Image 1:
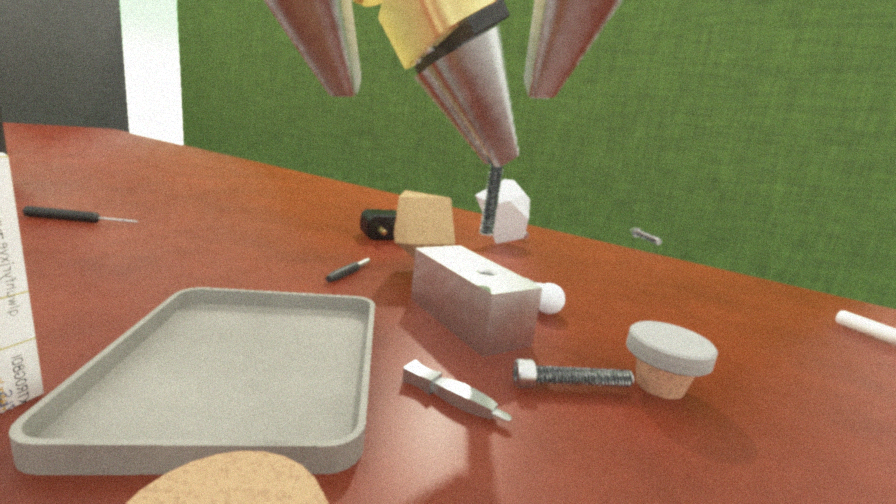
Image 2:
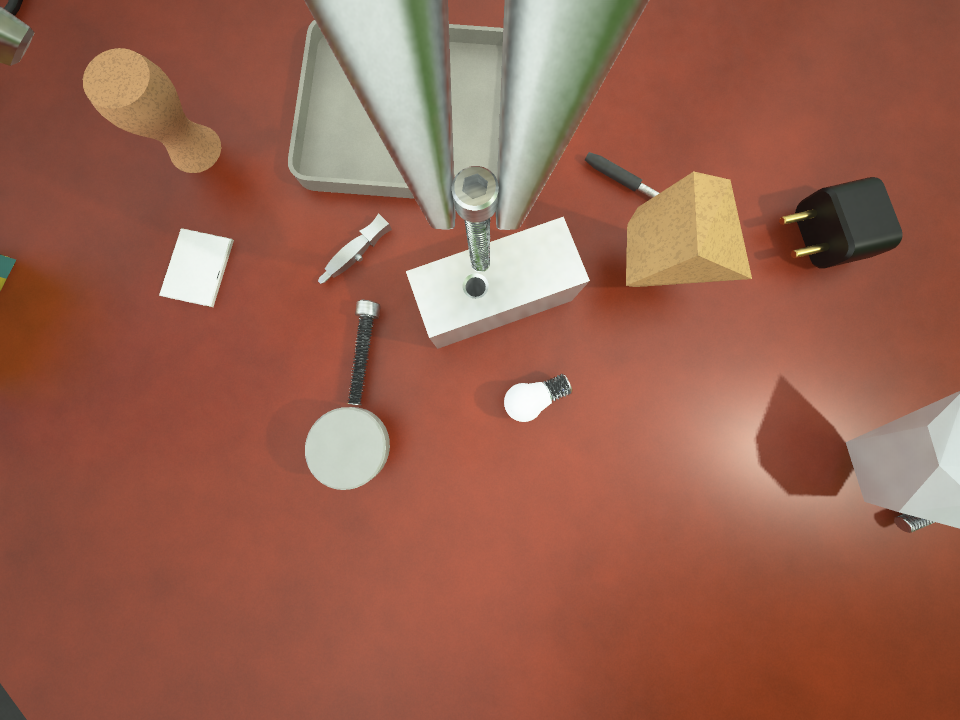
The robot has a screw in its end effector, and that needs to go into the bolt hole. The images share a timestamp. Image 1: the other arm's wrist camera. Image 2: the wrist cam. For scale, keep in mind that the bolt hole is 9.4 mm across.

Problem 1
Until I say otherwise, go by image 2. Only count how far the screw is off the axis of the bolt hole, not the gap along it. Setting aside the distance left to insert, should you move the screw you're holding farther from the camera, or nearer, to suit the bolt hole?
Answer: Nearer
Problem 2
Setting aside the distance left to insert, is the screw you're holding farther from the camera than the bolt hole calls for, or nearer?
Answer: Farther
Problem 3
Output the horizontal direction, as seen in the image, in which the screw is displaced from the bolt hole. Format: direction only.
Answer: right
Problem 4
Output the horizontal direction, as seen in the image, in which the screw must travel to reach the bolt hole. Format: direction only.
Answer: left
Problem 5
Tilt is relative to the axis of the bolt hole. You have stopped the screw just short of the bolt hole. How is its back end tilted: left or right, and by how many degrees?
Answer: Left, 2°
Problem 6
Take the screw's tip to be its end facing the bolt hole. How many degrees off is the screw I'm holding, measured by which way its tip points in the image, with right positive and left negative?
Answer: 2°
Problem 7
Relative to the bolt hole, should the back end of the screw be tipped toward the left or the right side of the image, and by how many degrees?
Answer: Toward the right side, 2 degrees
